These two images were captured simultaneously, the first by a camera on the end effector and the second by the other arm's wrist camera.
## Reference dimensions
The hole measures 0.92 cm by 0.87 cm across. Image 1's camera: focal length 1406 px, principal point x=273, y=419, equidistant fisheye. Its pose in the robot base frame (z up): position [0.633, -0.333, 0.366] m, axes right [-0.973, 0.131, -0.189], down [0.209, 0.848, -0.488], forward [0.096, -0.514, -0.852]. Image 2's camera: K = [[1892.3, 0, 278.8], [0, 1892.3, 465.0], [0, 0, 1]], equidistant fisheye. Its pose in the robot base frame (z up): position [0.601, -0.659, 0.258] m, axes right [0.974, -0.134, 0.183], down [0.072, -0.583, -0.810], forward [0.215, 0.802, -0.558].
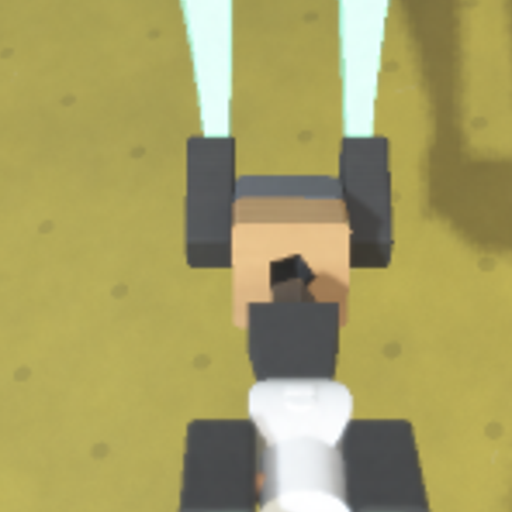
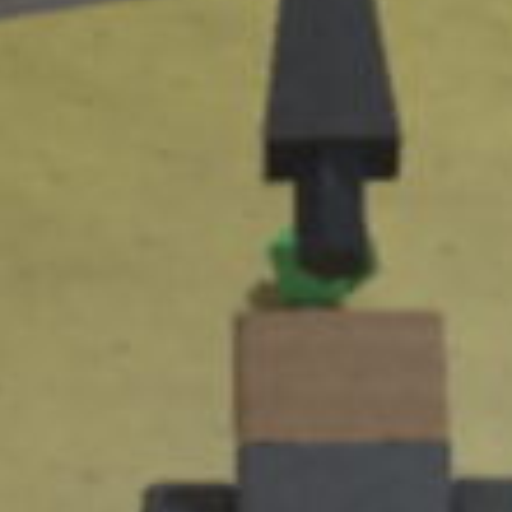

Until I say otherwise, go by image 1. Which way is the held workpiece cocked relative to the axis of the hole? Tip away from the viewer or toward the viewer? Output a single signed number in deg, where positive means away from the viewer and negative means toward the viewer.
0

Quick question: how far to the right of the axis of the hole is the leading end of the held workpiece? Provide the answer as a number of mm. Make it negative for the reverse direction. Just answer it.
-0.1
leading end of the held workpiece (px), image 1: x=291, y=297
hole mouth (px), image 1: x=290, y=276
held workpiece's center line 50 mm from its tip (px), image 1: x=299, y=424
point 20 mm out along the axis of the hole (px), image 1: x=293, y=317
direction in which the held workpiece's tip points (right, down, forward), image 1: [-0.01, -0.45, 0.89]
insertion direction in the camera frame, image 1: [-0.01, -0.45, 0.89]
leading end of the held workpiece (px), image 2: x=334, y=266
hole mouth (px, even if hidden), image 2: x=336, y=354
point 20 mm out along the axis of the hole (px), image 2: x=331, y=194
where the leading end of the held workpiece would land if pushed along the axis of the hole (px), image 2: x=337, y=354
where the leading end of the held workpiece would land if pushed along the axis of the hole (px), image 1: x=290, y=276
